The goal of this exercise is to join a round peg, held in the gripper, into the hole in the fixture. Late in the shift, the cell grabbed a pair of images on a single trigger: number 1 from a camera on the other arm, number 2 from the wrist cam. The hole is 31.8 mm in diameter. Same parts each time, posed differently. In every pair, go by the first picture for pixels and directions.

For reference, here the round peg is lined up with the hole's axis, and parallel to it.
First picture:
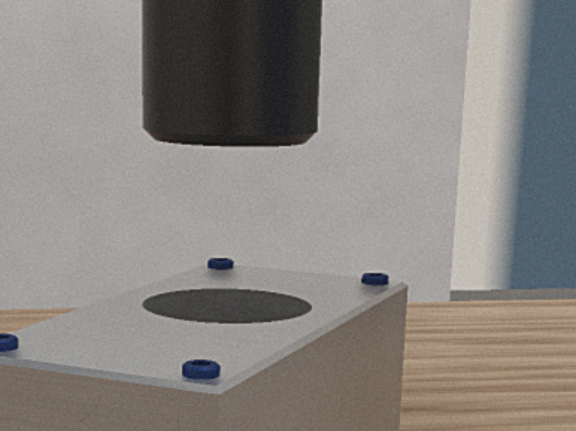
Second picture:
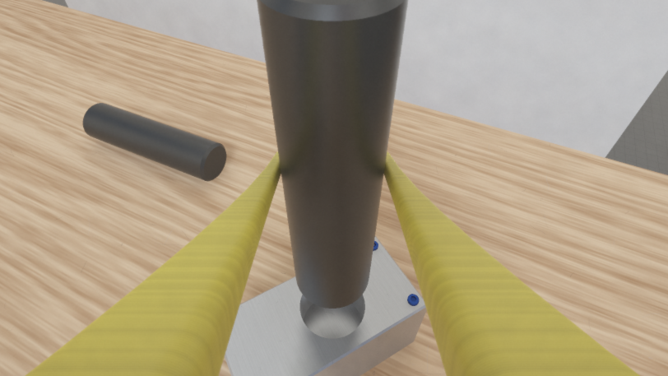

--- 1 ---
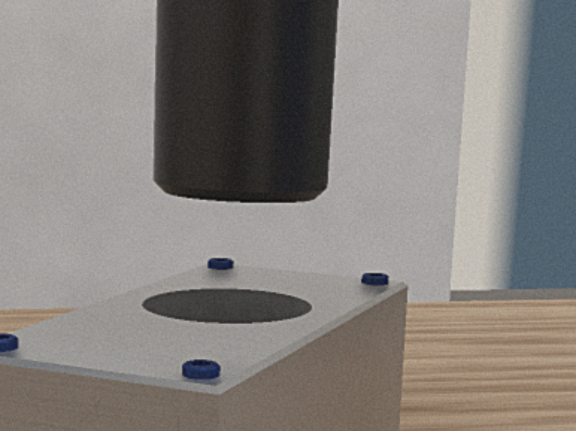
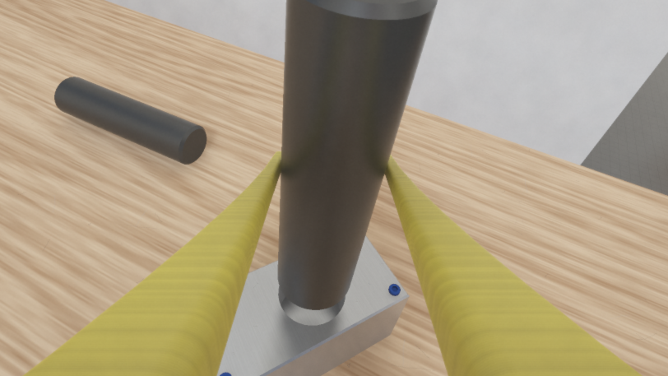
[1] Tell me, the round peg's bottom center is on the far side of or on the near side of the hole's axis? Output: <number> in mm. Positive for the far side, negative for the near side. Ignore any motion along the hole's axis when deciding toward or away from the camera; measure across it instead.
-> -3
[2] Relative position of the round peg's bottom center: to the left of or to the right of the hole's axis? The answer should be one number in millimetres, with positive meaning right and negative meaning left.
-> 2
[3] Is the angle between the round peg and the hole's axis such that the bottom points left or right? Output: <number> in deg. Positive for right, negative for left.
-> -1
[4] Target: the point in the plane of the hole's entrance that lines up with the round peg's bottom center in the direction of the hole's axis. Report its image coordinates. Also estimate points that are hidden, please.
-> (237, 308)
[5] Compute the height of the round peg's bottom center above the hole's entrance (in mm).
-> 21 mm

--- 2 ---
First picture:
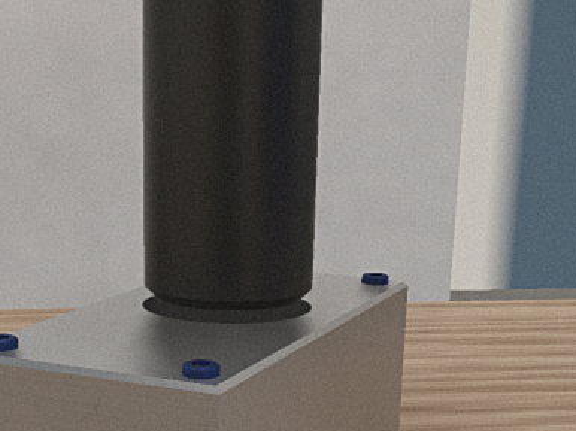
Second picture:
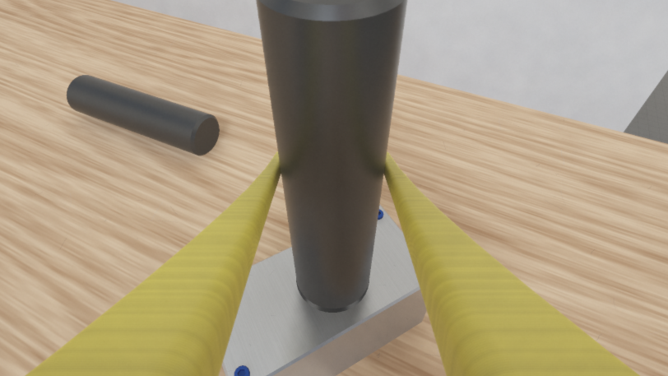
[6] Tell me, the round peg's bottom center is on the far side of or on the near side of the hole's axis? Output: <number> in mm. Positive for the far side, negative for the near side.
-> 0
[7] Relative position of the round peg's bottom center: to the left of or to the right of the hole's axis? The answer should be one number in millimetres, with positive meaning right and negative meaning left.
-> 0
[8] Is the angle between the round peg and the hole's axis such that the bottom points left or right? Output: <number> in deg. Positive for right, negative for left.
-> 0
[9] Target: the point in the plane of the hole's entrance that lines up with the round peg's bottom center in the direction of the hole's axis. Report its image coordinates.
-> (228, 305)
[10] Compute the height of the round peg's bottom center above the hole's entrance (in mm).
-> 2 mm

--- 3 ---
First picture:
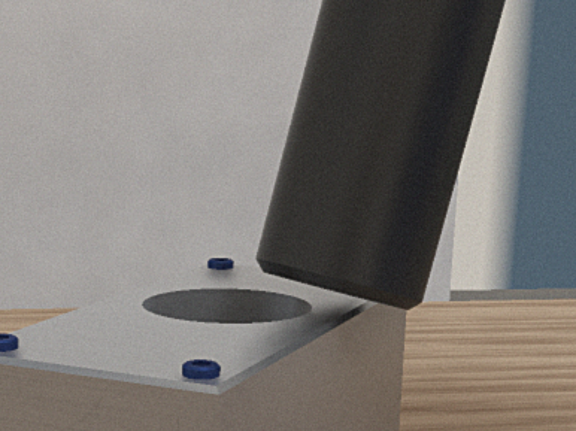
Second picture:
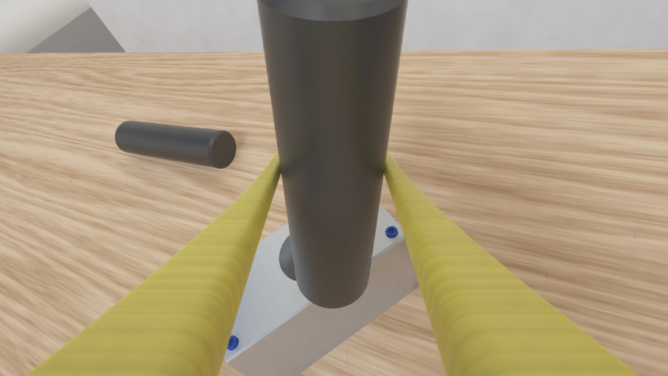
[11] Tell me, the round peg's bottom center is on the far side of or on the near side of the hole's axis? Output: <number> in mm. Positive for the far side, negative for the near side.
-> -5
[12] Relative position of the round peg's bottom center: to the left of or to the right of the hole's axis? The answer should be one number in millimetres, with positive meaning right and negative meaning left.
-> 20
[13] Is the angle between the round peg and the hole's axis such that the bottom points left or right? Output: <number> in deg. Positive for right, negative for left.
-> -13
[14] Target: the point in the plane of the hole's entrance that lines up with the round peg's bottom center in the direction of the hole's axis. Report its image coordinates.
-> (334, 313)
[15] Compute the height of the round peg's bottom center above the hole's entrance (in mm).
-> 4 mm
